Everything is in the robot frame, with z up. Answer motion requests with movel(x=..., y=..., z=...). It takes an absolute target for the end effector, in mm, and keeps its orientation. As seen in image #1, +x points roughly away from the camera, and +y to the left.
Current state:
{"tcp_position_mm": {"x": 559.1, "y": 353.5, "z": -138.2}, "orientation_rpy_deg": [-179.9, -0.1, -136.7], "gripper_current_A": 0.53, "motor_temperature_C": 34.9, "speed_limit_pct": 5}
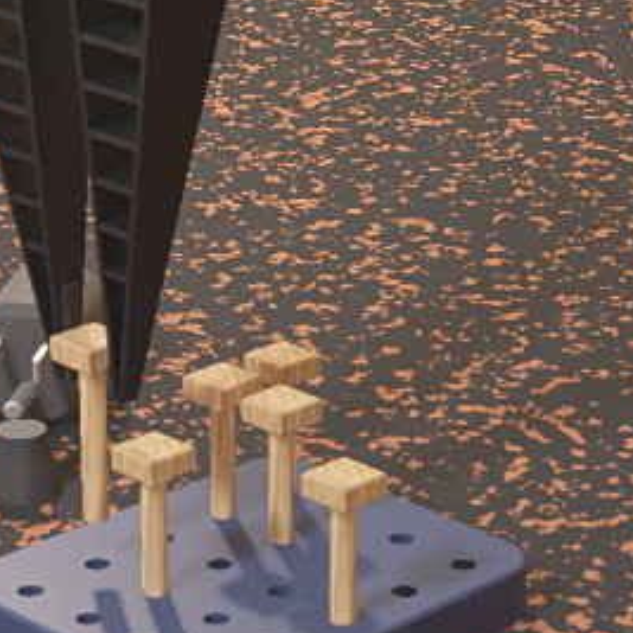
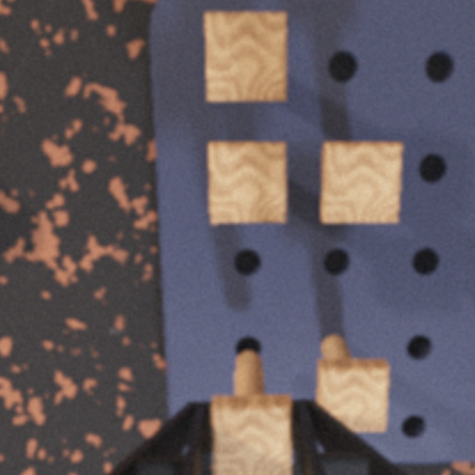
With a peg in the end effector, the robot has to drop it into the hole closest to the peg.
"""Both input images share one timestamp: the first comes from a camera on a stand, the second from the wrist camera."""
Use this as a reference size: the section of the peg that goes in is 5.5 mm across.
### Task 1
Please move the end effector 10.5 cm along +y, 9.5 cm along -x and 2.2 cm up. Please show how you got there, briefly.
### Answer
Now at {"x": 559.1, "y": 353.5, "z": -138.2}
Move by {"x": -95.0, "y": 105.0, "z": 22.0}
x: 559.1 - 95.0 = 464.1
y: 353.5 + 105.0 = 458.5
z: -138.2 + 22.0 = -116.2
Final answer: movel(x=464.1, y=458.5, z=-116.2)
